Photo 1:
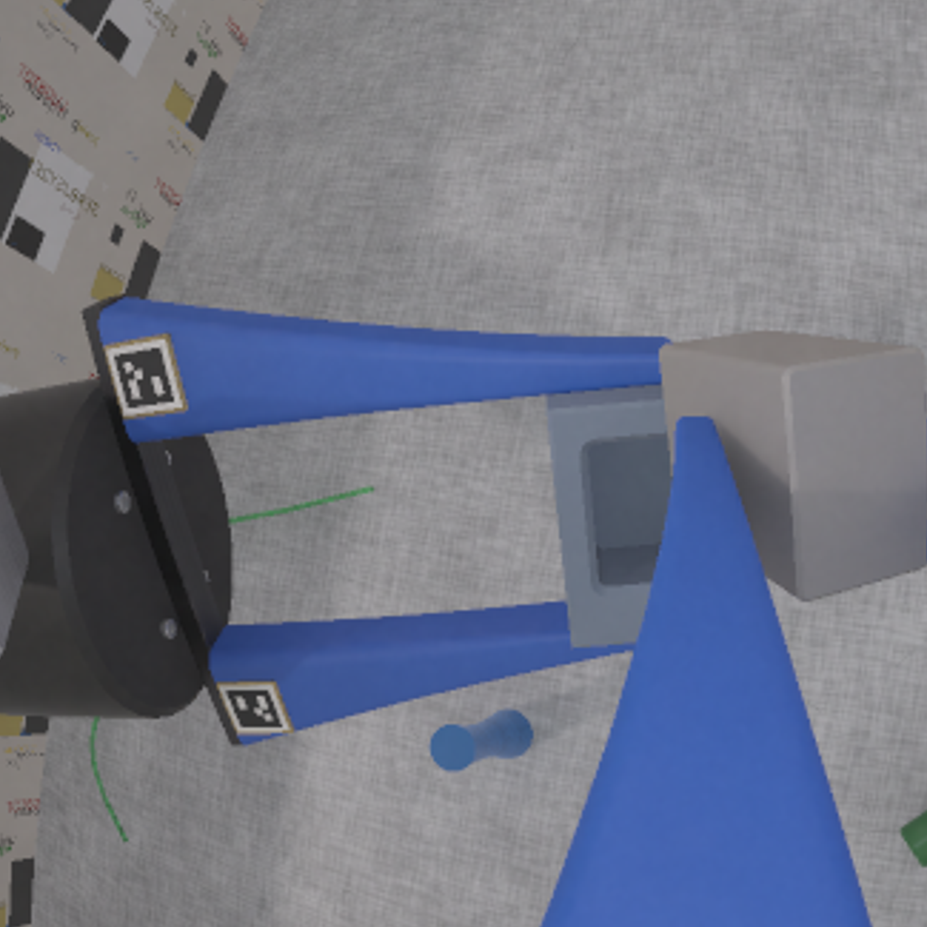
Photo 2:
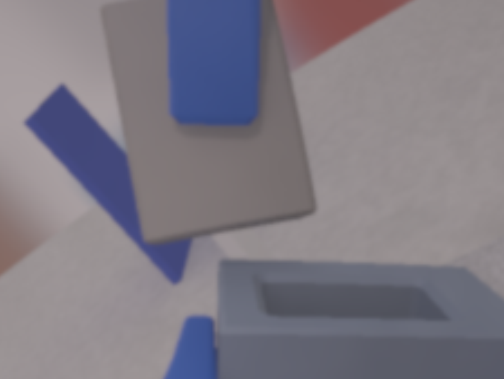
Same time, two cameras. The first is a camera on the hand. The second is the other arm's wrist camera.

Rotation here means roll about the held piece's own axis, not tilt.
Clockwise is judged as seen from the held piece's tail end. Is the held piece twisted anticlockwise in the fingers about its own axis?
Yes
